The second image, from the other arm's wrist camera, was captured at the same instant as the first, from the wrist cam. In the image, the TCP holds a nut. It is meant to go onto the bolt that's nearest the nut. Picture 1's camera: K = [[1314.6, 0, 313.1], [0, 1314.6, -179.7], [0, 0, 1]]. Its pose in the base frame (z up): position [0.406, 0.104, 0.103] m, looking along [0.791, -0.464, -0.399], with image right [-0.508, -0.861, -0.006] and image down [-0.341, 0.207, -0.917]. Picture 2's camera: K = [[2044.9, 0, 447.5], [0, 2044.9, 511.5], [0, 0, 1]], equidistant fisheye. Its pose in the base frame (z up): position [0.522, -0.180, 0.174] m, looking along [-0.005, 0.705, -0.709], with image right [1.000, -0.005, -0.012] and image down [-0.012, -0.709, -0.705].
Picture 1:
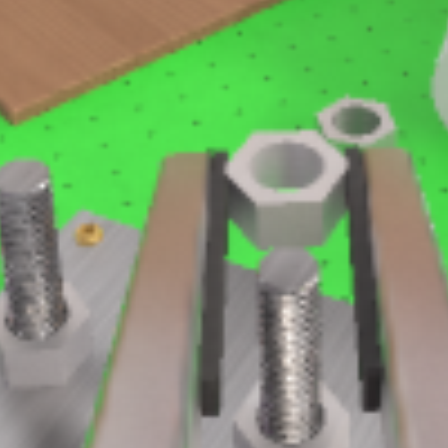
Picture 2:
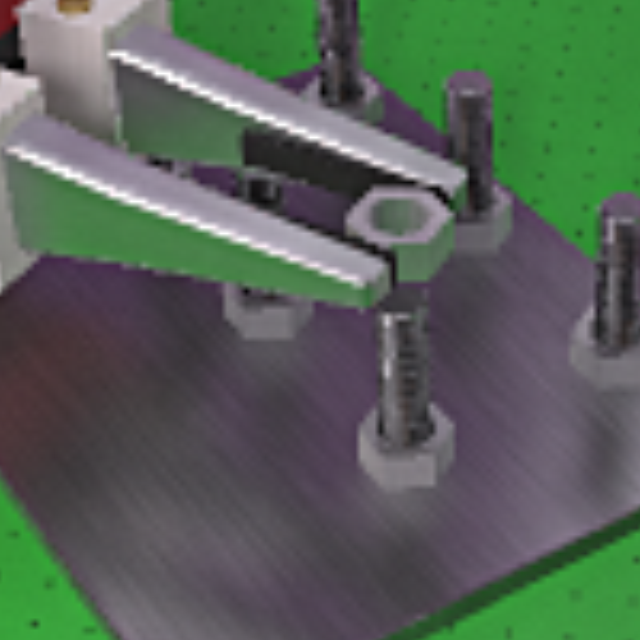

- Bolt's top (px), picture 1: (288, 267)
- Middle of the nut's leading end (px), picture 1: (287, 212)
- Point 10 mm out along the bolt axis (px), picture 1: (287, 201)
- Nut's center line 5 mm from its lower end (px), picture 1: (286, 178)
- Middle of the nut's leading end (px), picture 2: (400, 254)
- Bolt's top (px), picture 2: (401, 301)
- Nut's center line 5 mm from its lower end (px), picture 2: (399, 226)
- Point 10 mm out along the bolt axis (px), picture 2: (399, 245)
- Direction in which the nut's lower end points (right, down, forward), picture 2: [0.01, 0.71, 0.71]
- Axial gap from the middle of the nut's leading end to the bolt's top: 8.3 mm
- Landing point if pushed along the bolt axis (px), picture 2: (401, 301)
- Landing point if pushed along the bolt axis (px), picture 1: (288, 267)
